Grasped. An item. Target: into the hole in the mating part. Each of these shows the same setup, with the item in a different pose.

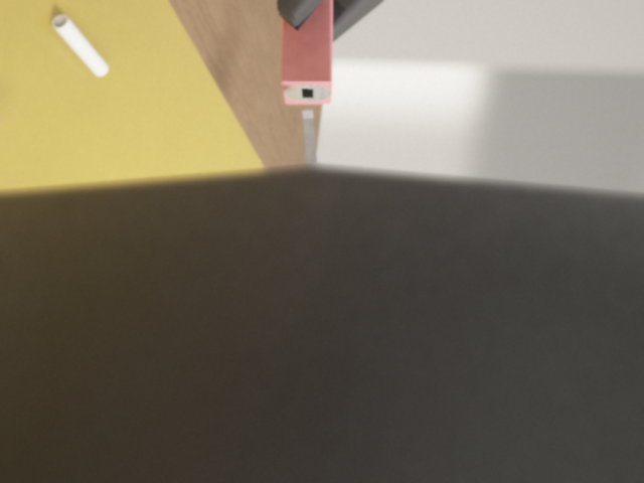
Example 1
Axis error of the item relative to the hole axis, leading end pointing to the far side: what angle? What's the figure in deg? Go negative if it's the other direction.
2
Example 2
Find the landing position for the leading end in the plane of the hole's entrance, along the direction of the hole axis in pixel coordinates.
(307, 89)
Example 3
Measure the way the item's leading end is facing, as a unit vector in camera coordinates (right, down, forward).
[-0.08, -0.99, 0.10]

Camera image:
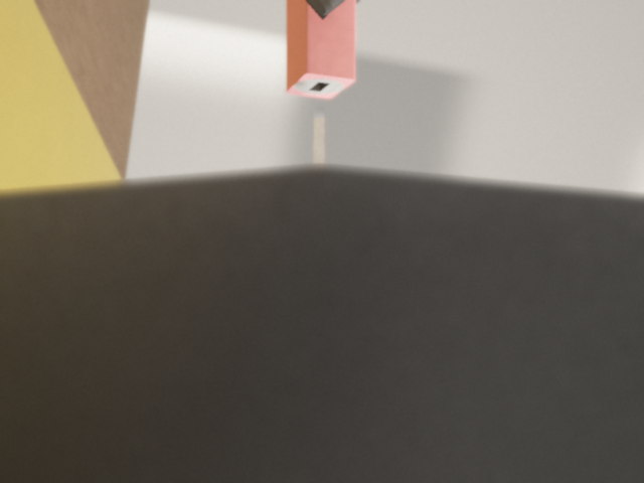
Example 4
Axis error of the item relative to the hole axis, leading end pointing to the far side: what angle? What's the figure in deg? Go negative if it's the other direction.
0
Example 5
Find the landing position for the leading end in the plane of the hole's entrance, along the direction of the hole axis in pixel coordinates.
(319, 86)
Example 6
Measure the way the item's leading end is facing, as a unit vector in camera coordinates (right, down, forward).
[0.00, -1.00, 0.00]

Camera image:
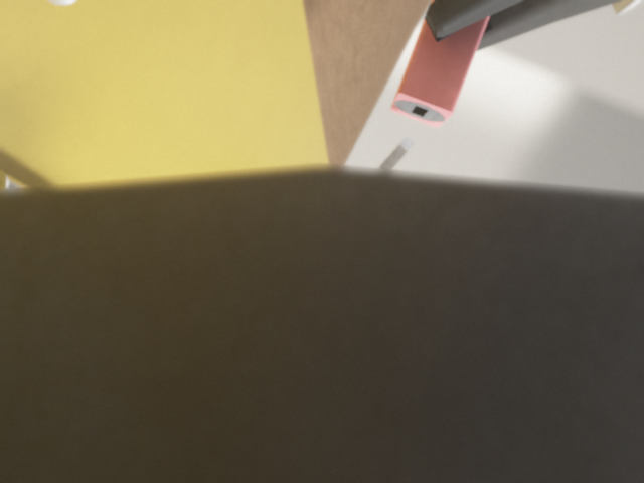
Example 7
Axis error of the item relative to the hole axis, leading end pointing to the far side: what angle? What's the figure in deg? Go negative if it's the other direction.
0
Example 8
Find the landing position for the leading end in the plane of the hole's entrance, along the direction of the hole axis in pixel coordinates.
(418, 116)
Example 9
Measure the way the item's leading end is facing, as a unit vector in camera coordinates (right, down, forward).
[0.66, -0.75, -0.08]

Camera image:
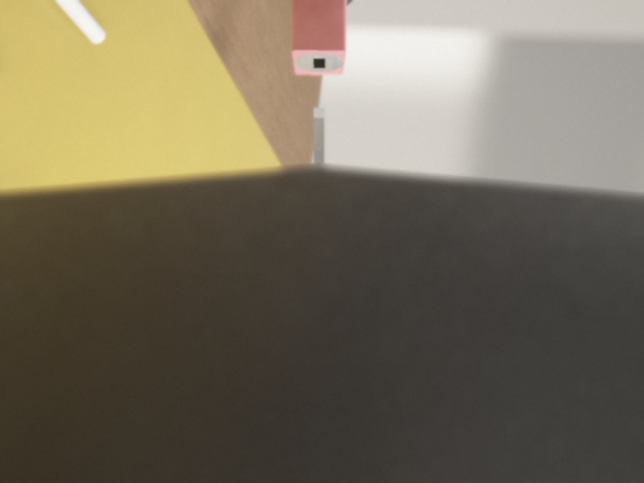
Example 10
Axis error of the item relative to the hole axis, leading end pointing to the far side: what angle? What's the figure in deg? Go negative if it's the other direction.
0
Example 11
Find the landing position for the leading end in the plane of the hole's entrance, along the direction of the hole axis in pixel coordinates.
(319, 63)
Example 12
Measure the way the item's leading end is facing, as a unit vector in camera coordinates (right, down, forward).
[0.00, -1.00, 0.00]
